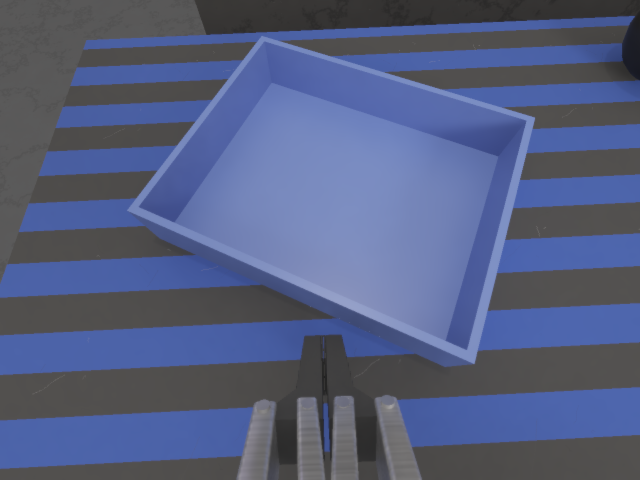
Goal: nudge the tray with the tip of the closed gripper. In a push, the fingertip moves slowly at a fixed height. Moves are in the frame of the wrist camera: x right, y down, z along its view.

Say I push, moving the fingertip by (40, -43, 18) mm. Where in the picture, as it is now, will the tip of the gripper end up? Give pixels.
(397, 261)

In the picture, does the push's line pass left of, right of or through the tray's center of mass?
Right of it

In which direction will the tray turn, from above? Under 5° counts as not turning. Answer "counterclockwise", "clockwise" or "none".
counterclockwise
